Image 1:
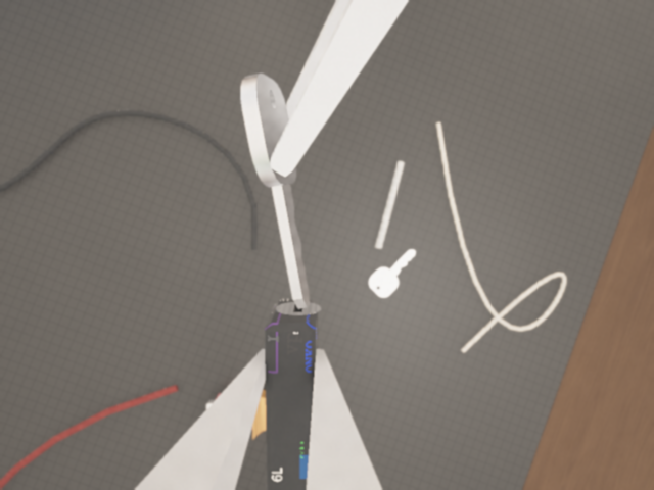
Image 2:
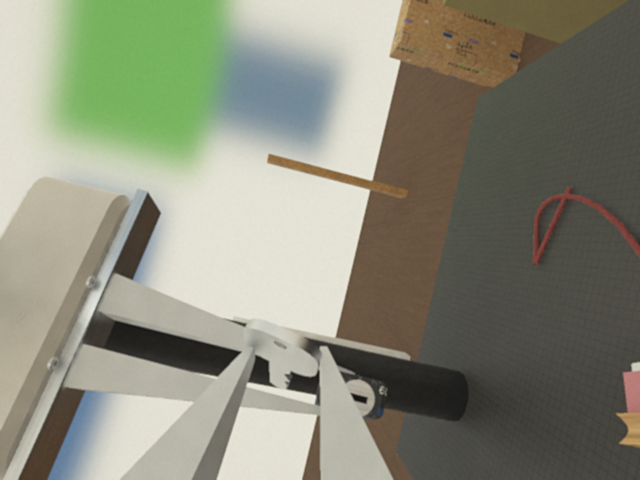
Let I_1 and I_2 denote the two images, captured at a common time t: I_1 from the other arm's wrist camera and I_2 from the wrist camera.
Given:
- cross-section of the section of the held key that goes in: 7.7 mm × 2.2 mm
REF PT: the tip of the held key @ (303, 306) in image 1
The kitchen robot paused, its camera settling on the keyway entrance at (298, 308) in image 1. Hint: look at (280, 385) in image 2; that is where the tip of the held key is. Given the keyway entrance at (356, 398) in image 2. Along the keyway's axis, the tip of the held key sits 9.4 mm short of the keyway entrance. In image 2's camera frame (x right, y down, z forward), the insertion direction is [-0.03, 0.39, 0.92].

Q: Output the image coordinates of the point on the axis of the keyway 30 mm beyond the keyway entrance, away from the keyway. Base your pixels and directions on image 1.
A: (298, 209)
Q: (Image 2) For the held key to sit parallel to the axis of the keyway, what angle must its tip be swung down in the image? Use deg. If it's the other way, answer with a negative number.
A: -10
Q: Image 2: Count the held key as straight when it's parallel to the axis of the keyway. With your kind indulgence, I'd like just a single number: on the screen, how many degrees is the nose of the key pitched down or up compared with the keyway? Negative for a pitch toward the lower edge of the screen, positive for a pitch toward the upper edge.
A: -10°
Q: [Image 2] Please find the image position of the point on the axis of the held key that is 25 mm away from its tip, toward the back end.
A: (281, 364)
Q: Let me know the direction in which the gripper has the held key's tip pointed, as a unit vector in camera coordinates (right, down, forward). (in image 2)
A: [-0.09, 0.54, 0.84]
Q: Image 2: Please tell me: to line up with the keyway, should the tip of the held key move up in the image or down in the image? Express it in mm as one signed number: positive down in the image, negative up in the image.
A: 3.8
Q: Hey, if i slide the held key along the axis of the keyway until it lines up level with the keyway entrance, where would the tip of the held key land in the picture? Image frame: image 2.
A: (281, 387)
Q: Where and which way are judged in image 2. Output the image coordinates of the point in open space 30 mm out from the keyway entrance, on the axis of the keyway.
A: (366, 392)
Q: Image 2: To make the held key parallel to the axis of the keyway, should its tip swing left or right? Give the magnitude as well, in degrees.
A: Right, 3°
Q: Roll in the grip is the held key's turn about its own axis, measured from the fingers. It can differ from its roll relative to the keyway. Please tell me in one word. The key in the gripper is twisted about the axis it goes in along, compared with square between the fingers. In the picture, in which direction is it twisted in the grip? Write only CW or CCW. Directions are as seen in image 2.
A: CW
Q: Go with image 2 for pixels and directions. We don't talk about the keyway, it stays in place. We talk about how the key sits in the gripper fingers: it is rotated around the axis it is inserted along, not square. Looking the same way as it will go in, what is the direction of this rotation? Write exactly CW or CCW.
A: CW
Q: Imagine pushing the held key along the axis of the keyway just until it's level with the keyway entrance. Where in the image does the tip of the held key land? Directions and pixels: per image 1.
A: (303, 344)
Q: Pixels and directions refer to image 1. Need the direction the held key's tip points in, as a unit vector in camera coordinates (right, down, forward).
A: [0.17, 0.98, 0.14]
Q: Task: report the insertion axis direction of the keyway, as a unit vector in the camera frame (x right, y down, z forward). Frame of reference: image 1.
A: [-0.01, 0.99, 0.16]
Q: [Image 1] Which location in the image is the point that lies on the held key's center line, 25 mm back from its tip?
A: (284, 202)
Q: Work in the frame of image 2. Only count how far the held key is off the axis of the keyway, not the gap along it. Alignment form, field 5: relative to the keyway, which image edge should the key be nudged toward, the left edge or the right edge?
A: Right edge
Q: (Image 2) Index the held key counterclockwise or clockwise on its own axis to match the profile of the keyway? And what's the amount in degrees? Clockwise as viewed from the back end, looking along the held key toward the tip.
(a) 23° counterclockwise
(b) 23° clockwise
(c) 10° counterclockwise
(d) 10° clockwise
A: c
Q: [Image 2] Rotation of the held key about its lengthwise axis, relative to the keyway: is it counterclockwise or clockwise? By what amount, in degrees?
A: Clockwise, 10°
